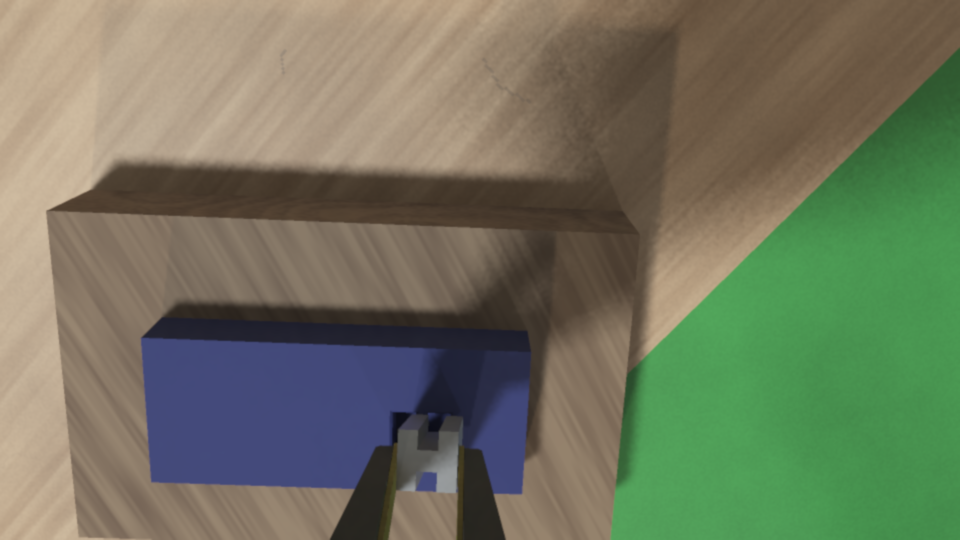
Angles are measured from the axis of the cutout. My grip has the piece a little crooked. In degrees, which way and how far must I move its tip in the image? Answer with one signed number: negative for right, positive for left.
3°

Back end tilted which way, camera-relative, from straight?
Toward the camera.

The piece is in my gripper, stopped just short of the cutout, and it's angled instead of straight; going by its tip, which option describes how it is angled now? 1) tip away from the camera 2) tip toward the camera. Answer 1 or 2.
1

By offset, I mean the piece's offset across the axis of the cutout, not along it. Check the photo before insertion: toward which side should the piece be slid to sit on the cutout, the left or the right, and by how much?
The left, 3.1 mm

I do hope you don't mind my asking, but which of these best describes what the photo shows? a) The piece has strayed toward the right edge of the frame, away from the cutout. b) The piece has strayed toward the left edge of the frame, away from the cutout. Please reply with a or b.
a

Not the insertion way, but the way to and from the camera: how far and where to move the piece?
1.2 mm farther from the camera

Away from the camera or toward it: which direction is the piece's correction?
Away from the camera.
